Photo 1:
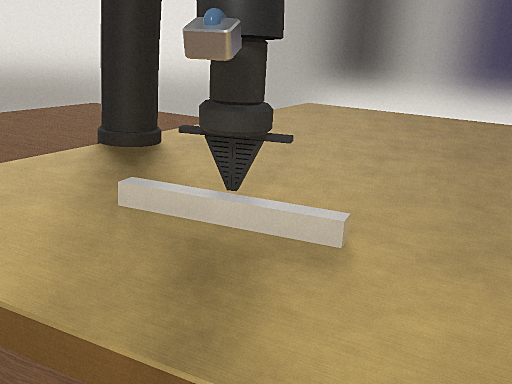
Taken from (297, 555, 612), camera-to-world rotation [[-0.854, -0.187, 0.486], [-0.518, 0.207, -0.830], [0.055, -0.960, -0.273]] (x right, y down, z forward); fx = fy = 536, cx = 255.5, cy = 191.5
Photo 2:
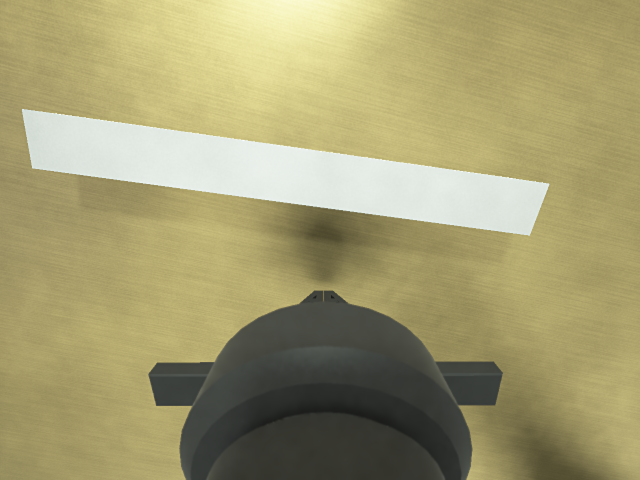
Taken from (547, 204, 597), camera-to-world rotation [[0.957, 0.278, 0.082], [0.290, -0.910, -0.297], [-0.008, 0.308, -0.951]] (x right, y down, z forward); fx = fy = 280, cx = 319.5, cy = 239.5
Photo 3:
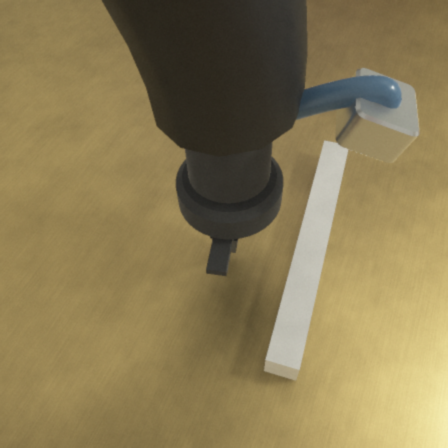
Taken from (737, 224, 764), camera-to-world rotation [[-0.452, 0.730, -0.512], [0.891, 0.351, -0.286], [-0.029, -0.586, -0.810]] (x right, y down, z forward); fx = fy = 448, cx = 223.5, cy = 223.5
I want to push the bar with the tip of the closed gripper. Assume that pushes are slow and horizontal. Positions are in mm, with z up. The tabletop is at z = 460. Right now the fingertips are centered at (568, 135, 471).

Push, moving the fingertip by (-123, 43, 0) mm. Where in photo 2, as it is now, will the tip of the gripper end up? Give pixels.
(77, 136)

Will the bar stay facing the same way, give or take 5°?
No.
